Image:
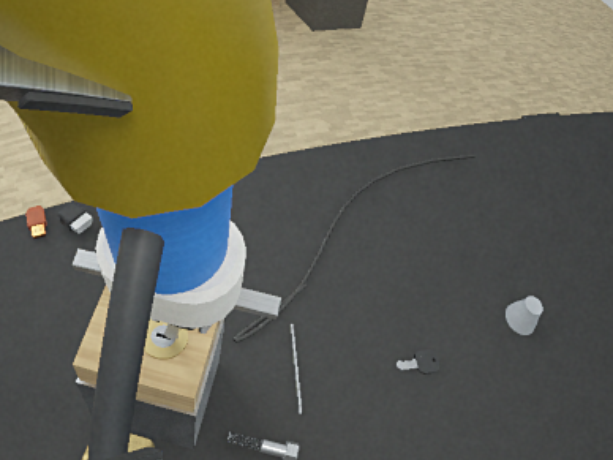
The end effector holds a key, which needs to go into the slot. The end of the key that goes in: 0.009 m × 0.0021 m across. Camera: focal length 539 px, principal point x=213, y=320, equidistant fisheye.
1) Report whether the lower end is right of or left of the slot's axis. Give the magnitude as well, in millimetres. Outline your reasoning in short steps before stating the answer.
Lower end at x=170, y=337, slot at x=163, y=336
Gap along the axis ≈ 1.6 mm
Pushed straight in, it lands at x=170, y=338
Its miss has a component of 6.7 px right
Scale that way ≈ 1.68 px/mm
Offset = 6.7 / 1.68 = 4.0 mm
Answer: 4.0 mm right
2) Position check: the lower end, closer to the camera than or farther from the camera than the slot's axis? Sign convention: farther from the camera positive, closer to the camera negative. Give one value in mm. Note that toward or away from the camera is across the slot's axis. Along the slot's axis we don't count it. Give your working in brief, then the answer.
Lower end at x=170, y=337, slot at x=163, y=336
Gap along the axis ≈ 1.6 mm
Pushed straight in, it lands at x=170, y=338
Its miss has a component of 2.5 px closer to the camera
Scale that way ≈ 1.5 px/mm
Offset = 2.5 / 1.5 = 1.7 mm
Answer: -1.7
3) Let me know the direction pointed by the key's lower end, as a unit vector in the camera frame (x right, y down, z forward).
[-0.26, 0.42, 0.87]
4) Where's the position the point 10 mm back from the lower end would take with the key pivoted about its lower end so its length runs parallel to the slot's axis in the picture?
x=170, y=329
